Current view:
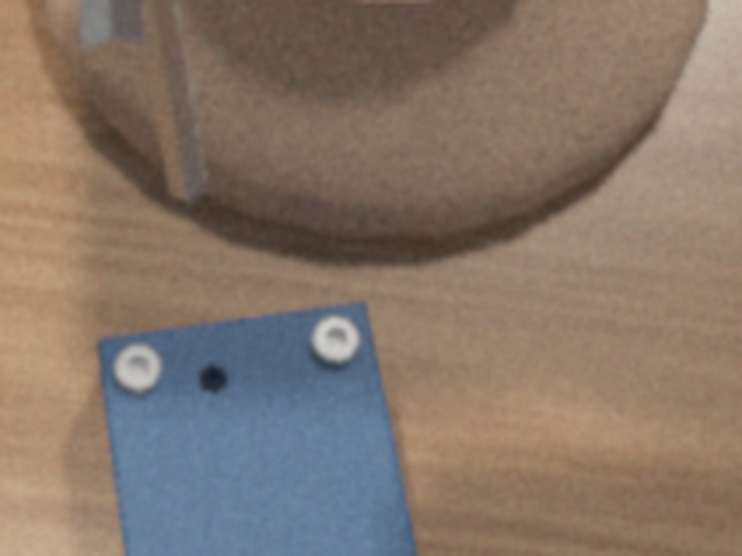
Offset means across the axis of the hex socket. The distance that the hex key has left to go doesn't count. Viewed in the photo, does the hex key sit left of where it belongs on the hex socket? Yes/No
Yes
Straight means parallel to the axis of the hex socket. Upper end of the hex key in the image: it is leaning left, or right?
left
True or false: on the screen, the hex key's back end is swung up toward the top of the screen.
True
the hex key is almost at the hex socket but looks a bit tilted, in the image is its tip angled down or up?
its tip is angled down.
